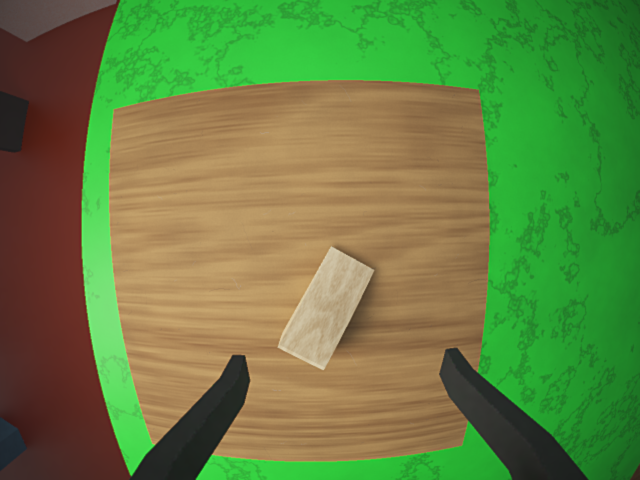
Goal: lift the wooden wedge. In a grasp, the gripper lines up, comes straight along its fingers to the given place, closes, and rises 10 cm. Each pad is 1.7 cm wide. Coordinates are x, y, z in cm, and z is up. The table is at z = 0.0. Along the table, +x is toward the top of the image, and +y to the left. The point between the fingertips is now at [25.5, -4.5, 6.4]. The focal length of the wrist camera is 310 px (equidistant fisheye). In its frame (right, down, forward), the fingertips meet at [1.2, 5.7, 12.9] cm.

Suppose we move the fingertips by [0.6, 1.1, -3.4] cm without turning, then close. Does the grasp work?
No.

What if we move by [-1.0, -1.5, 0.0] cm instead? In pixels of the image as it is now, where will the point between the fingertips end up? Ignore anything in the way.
[380, 386]
